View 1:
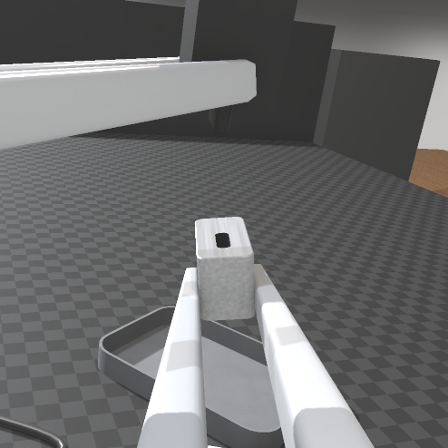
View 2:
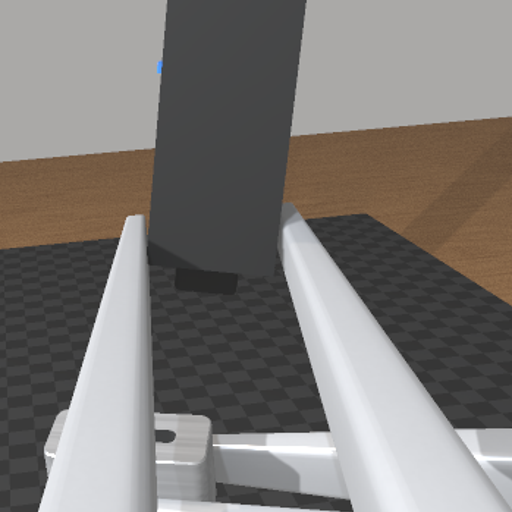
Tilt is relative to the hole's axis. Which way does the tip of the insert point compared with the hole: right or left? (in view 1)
Left

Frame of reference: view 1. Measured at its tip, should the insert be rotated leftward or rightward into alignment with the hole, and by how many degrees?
Rightward, 11.0°

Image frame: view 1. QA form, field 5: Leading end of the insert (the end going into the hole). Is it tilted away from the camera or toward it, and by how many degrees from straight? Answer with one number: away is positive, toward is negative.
7.1°

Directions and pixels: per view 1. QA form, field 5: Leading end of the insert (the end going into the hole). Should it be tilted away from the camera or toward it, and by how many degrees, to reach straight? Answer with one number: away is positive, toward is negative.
-7.1°

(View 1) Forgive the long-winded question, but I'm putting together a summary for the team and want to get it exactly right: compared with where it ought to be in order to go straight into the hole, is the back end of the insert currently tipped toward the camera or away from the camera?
Toward

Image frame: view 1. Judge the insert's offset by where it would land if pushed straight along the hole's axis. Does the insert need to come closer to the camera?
No.

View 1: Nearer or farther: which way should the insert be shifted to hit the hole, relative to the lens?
Farther
